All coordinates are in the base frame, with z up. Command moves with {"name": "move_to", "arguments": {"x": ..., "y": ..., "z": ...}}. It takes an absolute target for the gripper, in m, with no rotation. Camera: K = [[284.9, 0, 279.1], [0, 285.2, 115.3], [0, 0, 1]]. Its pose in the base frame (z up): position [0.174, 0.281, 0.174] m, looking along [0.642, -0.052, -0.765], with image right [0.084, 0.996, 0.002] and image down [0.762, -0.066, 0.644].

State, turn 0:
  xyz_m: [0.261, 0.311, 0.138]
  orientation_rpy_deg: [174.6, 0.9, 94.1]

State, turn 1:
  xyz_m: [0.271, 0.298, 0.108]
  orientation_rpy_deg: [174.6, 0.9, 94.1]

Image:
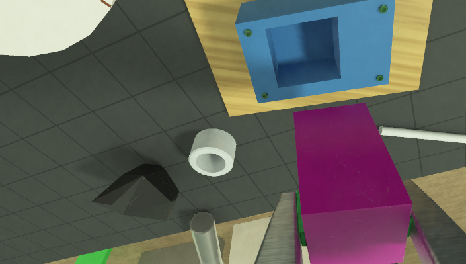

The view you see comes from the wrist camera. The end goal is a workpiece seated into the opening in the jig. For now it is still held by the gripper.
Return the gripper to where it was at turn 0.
{"name": "move_to", "arguments": {"x": 0.261, "y": 0.311, "z": 0.138}}
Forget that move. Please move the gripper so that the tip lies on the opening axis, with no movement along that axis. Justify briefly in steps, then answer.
Now at [0.271, 0.298, 0.108]
Move by [-0.025, -0.009, 0.000]
x: 0.271 - 0.025 = 0.246
y: 0.298 - 0.009 = 0.289
z: 0.108 + 0.000 = 0.108
Answer: {"name": "move_to", "arguments": {"x": 0.246, "y": 0.289, "z": 0.108}}
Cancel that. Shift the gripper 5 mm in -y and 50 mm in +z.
{"name": "move_to", "arguments": {"x": 0.271, "y": 0.293, "z": 0.158}}
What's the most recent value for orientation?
[174.6, 0.9, 94.1]
